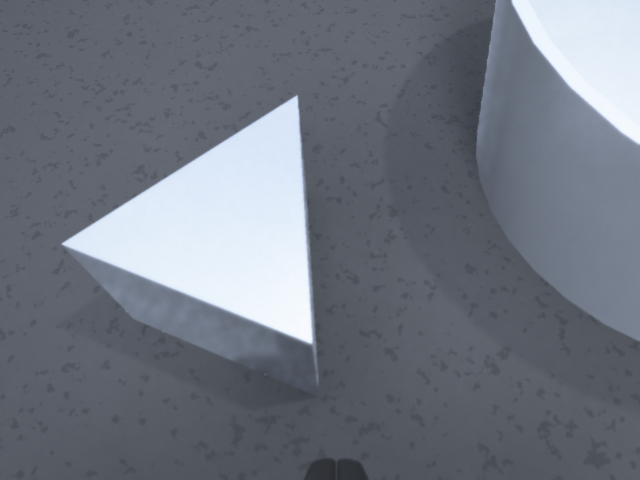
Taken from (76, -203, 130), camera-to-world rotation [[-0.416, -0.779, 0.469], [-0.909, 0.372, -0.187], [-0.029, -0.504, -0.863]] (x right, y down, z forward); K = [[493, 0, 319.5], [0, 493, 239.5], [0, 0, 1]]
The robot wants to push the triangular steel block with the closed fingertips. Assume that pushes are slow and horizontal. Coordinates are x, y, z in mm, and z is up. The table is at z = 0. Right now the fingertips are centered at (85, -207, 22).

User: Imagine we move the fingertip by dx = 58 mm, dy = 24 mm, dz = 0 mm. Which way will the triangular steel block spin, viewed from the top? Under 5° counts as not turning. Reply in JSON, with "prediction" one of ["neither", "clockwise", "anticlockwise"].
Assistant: {"prediction": "clockwise"}
